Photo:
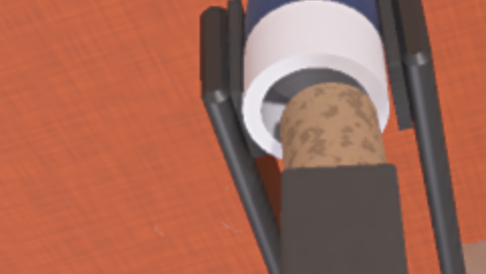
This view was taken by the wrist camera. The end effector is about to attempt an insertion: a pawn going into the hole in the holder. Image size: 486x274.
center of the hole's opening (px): (316, 111)
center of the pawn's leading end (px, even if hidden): (329, 121)
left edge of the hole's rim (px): (260, 114)
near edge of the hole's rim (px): (314, 67)
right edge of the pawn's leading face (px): (374, 118)
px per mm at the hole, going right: 7.0
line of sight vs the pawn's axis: 37°
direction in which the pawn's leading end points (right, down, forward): [-0.11, -0.66, 0.74]
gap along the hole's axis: 0.7 mm
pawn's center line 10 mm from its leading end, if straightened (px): (331, 169)
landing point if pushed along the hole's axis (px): (328, 118)

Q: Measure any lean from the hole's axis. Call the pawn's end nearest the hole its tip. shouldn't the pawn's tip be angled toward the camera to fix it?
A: yes

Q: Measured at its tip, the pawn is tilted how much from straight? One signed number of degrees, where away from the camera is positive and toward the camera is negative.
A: +4°

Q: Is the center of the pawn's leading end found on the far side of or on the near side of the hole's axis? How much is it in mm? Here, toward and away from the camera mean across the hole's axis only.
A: far side, 1.4 mm

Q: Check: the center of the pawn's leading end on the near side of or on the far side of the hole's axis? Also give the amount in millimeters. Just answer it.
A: far side, 1.4 mm
